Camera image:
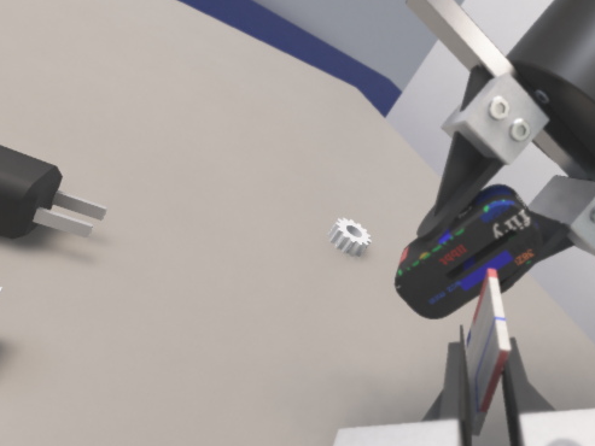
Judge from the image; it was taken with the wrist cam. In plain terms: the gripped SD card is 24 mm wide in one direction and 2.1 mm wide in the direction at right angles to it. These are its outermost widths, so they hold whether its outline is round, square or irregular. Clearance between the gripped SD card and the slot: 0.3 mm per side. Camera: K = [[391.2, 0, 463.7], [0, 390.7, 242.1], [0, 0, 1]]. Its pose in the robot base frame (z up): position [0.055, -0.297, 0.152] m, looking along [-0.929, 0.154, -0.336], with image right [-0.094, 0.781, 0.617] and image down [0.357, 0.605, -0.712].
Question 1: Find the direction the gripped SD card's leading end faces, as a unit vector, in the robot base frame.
[-0.99, -0.12, -0.02]
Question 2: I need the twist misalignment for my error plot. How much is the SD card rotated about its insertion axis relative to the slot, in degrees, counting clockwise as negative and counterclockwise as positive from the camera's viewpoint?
39°
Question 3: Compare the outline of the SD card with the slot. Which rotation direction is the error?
Counterclockwise
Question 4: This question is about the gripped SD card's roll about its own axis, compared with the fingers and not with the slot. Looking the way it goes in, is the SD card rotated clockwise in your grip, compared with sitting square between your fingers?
Yes
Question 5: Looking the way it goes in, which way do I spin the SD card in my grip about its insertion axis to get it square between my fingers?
Counterclockwise
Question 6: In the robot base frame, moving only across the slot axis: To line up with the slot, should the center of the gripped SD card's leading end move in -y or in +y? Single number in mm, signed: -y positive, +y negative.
5.8
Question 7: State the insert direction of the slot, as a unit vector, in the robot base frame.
[-0.99, -0.12, -0.02]
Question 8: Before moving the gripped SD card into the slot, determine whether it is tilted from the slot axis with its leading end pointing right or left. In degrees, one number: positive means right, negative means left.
0
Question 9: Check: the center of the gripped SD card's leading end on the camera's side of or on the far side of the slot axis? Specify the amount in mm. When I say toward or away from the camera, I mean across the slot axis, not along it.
far side, 9.9 mm
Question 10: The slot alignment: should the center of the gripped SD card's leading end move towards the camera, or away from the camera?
towards
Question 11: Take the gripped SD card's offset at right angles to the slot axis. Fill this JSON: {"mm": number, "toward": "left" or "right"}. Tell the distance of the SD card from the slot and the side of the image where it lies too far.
{"mm": 1.7, "toward": "left"}
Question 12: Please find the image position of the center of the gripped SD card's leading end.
(480, 306)
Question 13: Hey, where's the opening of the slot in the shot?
(480, 255)
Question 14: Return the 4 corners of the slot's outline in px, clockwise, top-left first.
(444, 274), (512, 227), (517, 234), (450, 280)
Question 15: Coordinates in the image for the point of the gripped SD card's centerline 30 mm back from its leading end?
(488, 387)
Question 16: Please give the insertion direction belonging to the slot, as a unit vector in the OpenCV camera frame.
[-0.02, -0.41, 0.91]
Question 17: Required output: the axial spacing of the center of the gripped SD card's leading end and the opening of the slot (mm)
11.6 mm
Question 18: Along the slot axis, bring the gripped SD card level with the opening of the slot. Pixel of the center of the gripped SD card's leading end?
(478, 284)
